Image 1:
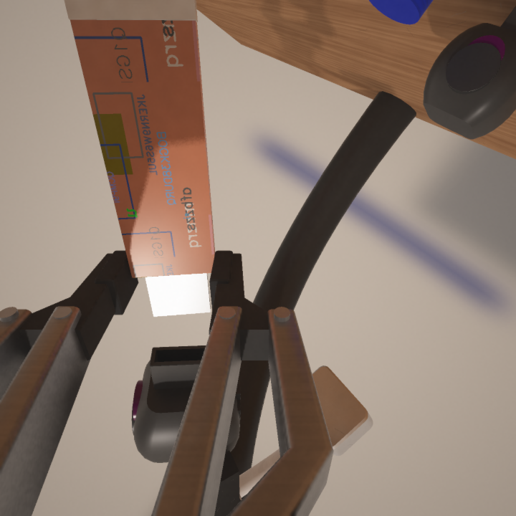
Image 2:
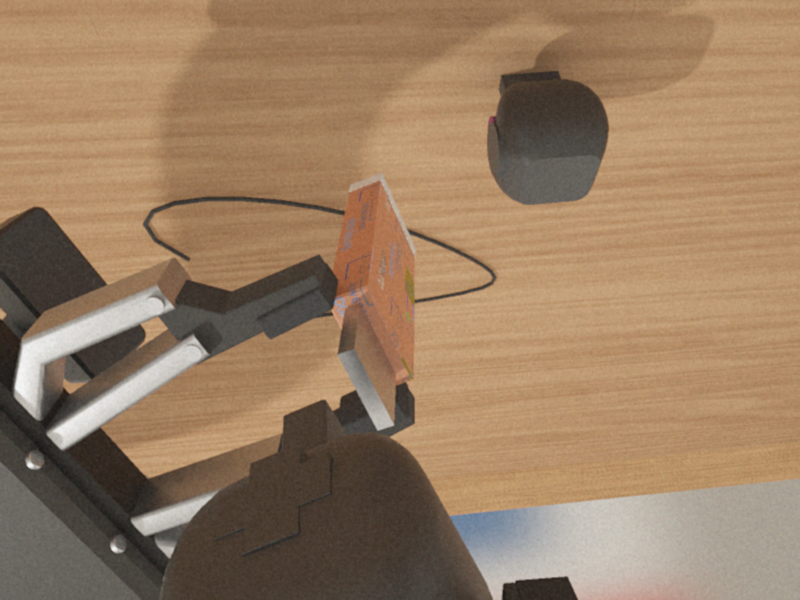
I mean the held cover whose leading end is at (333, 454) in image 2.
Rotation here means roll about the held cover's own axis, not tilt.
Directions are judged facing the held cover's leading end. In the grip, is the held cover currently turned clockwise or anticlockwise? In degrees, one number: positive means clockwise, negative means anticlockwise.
23
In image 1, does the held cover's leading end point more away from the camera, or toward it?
toward
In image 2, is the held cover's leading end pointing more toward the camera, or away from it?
away
